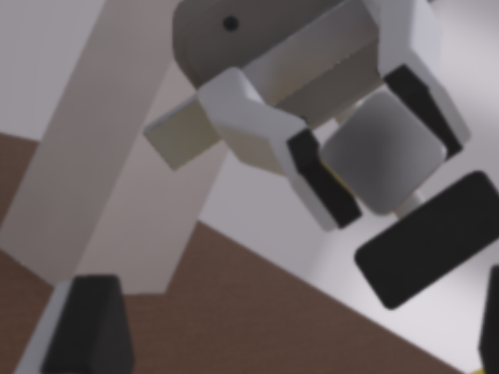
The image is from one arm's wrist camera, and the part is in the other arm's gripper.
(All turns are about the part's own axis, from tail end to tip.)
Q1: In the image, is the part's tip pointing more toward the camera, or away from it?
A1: Toward

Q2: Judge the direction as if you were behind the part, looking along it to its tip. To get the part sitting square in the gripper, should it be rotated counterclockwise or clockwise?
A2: Counterclockwise

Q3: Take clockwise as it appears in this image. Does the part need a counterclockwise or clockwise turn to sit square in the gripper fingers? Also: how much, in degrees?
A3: 11.2 degrees clockwise

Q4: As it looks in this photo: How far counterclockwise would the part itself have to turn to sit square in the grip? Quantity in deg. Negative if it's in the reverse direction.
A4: -11.2

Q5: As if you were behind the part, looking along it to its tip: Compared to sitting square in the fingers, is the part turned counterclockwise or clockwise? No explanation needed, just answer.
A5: Clockwise
